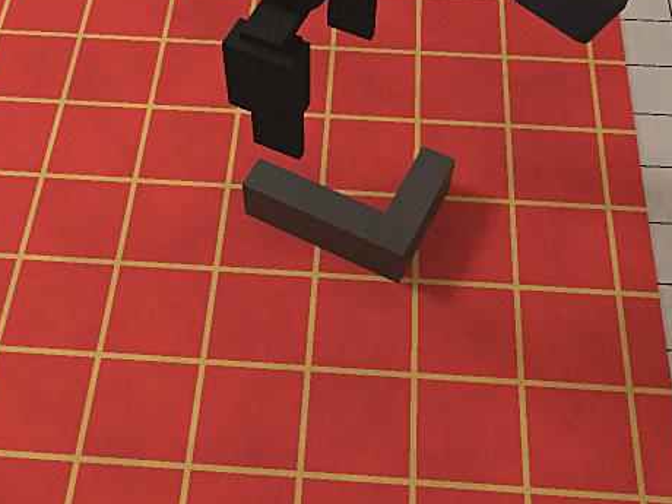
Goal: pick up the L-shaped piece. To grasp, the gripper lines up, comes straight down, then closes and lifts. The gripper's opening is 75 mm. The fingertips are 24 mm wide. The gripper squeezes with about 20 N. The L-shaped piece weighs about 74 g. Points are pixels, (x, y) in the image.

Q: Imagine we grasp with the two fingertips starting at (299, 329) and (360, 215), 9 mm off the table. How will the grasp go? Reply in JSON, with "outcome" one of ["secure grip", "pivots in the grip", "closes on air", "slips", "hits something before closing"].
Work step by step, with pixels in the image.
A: Way in: clear.
The fingers overlap it by 22 mm from their tips.
Width at the pads: 18 mm
Once gripped, the pads press on it head-on.
Weight: about 74 g
Center of mass: (359, 213), 11 mm horizontally from the middle of where it's gripped
The pads can hold that.
Answer: {"outcome": "secure grip"}
